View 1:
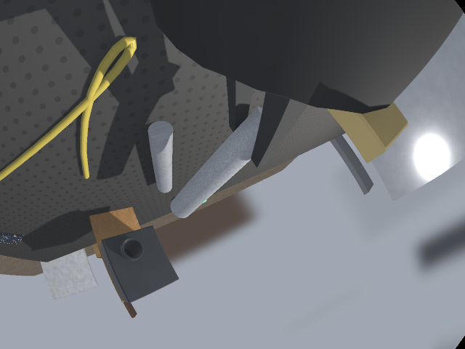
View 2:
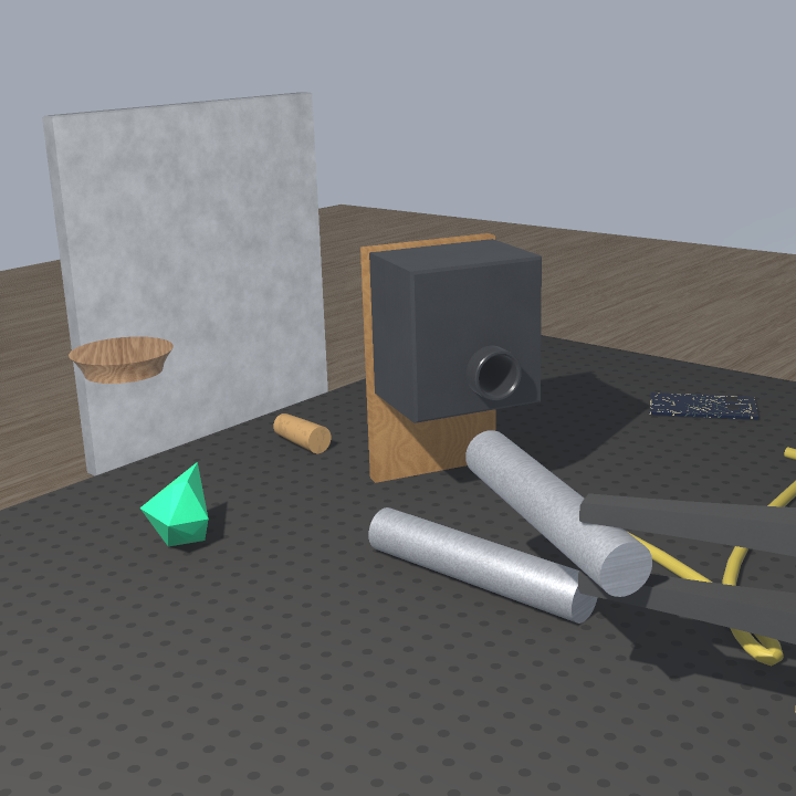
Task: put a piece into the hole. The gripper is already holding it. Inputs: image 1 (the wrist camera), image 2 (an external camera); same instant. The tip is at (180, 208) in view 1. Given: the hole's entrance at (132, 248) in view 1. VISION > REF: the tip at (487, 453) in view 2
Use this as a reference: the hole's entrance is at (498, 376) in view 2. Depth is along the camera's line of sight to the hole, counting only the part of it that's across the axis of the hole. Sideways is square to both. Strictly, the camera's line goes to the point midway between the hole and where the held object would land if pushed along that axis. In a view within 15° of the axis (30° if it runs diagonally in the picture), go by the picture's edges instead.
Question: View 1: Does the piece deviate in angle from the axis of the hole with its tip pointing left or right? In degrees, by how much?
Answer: 1 degree left
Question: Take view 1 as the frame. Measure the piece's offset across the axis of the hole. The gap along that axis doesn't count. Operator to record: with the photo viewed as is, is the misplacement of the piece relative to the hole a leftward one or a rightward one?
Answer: Rightward
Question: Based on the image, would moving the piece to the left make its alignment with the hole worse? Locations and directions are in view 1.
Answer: No
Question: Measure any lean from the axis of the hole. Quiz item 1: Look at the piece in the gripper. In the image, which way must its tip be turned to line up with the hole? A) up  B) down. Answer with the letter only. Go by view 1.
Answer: A
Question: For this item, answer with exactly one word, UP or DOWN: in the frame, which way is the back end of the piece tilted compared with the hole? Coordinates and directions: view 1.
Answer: UP
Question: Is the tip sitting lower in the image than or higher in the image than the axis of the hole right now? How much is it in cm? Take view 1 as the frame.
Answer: 2.96 cm higher
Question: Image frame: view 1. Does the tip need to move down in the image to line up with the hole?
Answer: Yes
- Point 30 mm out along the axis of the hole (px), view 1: (139, 240)
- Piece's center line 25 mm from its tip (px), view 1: (195, 193)
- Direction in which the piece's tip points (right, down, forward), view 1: [-0.62, 0.58, 0.53]
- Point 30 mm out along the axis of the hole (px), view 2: (531, 394)
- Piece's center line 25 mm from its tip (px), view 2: (516, 476)
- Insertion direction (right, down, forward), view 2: [-0.39, -0.28, 0.88]
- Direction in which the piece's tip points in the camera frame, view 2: [-0.36, -0.31, 0.88]
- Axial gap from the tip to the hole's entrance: 5.96 cm
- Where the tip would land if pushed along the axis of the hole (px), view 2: (425, 408)
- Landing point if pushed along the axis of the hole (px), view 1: (158, 230)
